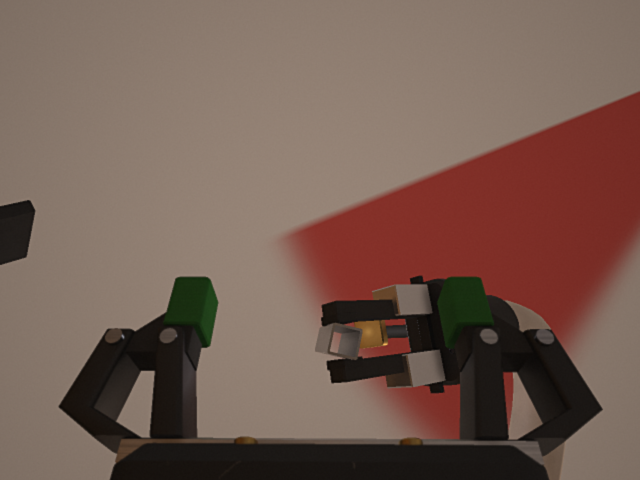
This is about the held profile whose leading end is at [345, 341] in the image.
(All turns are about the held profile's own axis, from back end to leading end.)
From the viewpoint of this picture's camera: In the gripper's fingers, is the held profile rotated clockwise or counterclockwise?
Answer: clockwise
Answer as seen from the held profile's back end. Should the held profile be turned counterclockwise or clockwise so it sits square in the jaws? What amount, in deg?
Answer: 20° clockwise
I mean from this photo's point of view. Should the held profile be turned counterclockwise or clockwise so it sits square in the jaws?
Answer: counterclockwise
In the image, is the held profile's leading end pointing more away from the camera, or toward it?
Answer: toward
